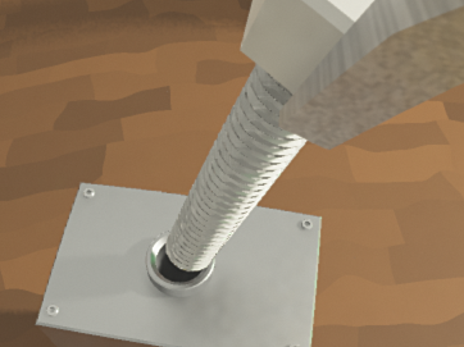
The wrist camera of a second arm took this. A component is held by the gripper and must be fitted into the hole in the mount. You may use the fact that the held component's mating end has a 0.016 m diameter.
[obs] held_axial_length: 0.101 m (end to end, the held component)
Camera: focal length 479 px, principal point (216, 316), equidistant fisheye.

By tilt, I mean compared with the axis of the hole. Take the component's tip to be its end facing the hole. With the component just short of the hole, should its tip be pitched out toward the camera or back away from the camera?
Out toward the camera
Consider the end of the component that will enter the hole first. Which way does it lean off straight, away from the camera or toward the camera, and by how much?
Away from the camera, 5°
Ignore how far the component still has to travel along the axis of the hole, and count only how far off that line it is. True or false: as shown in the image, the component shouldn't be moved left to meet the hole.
False
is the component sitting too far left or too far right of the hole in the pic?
too far right
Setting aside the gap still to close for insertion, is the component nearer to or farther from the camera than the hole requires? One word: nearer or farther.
nearer
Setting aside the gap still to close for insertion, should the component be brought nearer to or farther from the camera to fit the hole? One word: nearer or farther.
farther
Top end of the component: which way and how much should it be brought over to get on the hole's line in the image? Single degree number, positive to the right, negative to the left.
-15°
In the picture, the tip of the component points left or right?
left
